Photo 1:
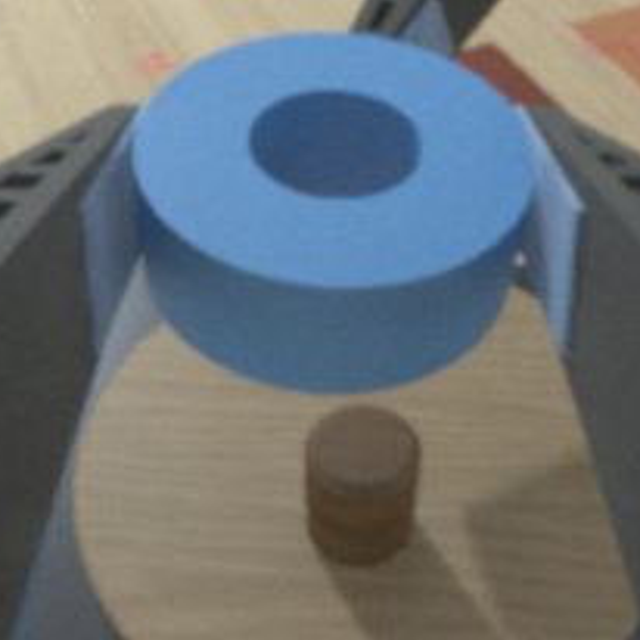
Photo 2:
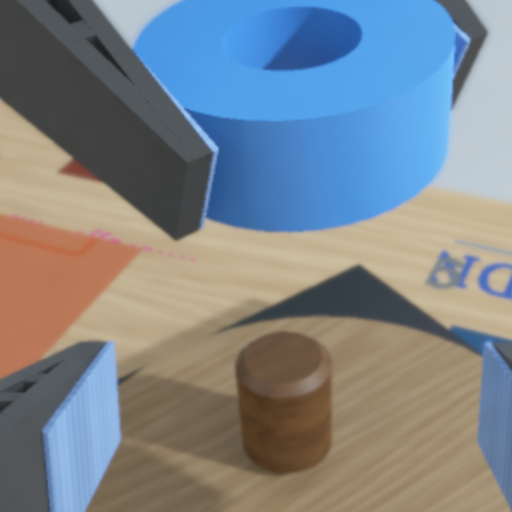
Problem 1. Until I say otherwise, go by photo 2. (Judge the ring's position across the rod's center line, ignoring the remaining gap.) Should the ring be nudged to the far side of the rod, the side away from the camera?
No

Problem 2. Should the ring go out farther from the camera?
No

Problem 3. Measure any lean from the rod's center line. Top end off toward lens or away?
toward

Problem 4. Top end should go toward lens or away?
away

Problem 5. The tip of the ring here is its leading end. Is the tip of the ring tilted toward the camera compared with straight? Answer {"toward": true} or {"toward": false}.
{"toward": false}

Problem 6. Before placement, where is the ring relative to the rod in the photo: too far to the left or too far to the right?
It's too far to the right.

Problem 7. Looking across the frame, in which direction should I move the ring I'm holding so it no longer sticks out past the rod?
To the left.

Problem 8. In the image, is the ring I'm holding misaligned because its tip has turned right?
Yes

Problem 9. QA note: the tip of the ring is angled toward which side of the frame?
Right
